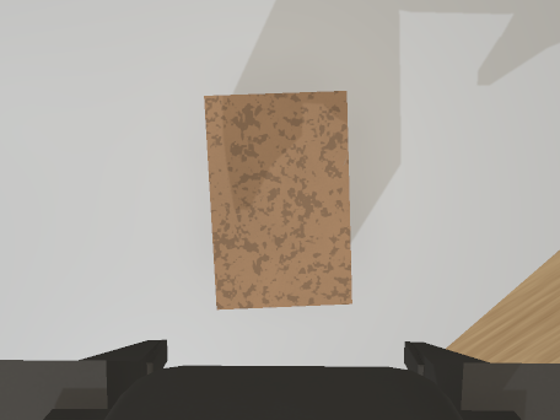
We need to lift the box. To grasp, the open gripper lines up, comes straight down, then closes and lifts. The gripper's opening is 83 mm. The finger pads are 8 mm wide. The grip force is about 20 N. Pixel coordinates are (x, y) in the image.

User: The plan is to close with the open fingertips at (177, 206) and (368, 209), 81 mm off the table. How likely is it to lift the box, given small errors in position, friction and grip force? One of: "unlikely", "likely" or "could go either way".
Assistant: unlikely
